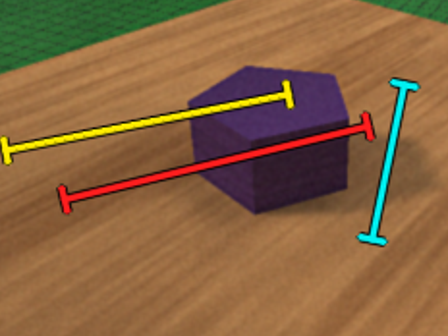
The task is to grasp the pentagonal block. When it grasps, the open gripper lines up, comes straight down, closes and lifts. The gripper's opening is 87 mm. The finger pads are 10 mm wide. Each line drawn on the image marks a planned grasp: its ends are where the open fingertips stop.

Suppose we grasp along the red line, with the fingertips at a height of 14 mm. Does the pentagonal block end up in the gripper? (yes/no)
yes
